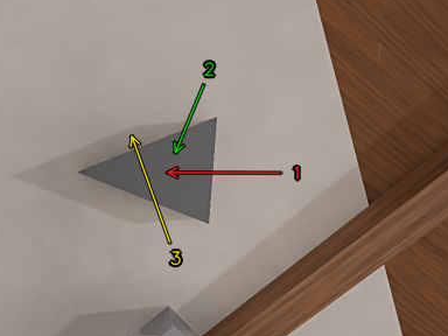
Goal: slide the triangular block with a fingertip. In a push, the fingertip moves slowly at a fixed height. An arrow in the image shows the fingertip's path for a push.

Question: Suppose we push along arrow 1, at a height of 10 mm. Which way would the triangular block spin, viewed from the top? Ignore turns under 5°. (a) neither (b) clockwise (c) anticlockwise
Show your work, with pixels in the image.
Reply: The push goes from [280, 172] to [168, 172].
In the image, it goes mostly left.
The center of mass is at [165, 171].
The push's line passes through the center of mass.
Pushing left, through the center of mass, slides it with almost no turn.
Answer: a
